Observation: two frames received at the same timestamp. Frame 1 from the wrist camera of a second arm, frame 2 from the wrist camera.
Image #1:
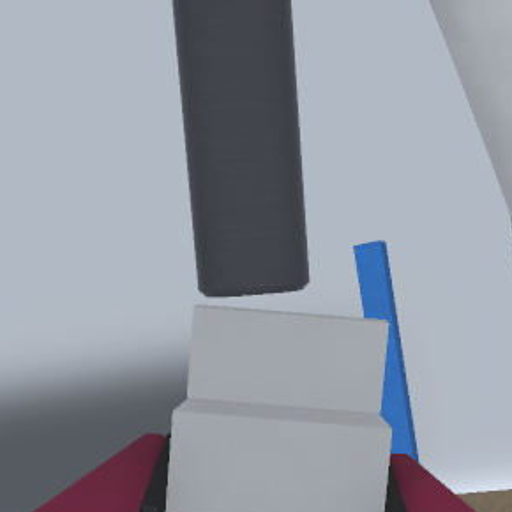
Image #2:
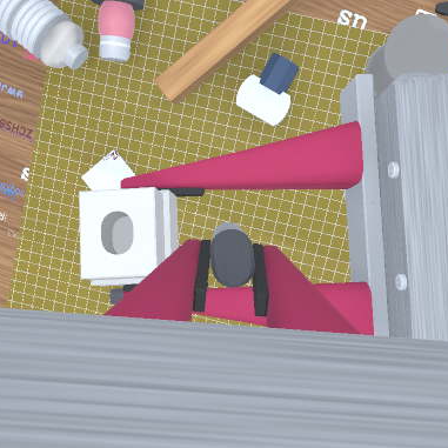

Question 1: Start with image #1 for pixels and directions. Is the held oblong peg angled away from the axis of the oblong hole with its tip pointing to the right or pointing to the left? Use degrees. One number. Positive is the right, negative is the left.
9
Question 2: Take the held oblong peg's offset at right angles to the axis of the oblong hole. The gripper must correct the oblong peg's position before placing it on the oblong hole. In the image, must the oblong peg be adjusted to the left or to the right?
To the right
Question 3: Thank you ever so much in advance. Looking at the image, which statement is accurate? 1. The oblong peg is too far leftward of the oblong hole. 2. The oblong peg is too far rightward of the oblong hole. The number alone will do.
1
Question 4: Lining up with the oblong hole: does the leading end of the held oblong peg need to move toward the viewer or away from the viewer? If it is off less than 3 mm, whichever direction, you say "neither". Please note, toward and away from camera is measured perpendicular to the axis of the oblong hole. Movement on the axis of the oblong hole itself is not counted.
away
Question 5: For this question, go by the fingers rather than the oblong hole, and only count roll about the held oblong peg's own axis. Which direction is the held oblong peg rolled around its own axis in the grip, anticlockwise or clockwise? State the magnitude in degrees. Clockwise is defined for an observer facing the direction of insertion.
11° anticlockwise
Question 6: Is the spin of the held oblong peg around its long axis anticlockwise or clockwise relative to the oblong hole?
anticlockwise
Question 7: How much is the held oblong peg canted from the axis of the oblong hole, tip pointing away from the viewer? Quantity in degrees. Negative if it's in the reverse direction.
6
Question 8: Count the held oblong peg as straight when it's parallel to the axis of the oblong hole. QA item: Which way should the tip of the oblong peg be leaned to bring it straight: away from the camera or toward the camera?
The tip should be leaned 6° toward the camera.
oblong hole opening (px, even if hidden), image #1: (289, 314)
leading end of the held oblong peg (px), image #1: (254, 293)
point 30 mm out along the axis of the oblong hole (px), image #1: (308, 91)
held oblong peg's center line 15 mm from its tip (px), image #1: (242, 142)
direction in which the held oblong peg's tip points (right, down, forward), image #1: [0.08, 0.98, 0.20]
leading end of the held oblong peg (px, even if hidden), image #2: (228, 243)
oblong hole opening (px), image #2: (117, 232)
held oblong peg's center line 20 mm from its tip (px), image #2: (230, 248)
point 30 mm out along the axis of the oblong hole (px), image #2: (80, 218)
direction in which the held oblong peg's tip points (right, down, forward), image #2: [-0.03, -0.07, 1.00]
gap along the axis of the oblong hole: 1 mm
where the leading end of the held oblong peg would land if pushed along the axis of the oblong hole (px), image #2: (229, 243)
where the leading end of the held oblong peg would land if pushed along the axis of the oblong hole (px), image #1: (253, 302)
